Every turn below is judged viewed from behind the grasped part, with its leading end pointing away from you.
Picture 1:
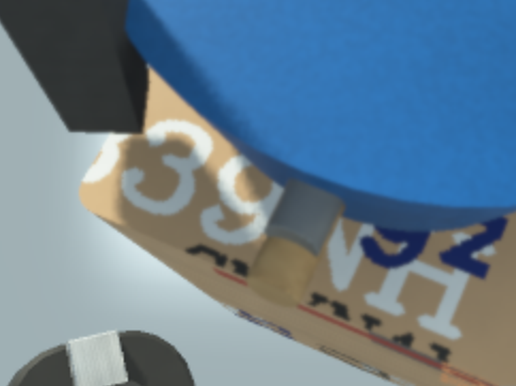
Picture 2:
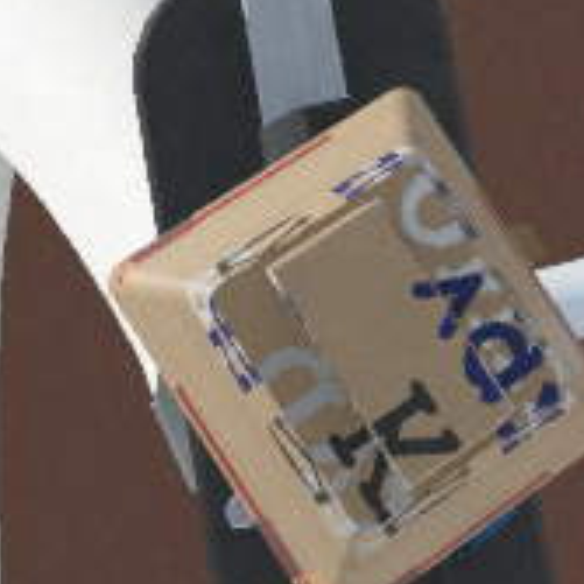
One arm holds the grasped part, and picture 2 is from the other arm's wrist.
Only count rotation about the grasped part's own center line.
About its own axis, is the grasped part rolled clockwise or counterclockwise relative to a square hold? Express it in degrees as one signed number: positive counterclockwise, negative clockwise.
-22
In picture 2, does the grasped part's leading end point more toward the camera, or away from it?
Toward
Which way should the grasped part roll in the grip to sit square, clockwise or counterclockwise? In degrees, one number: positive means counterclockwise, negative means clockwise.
22
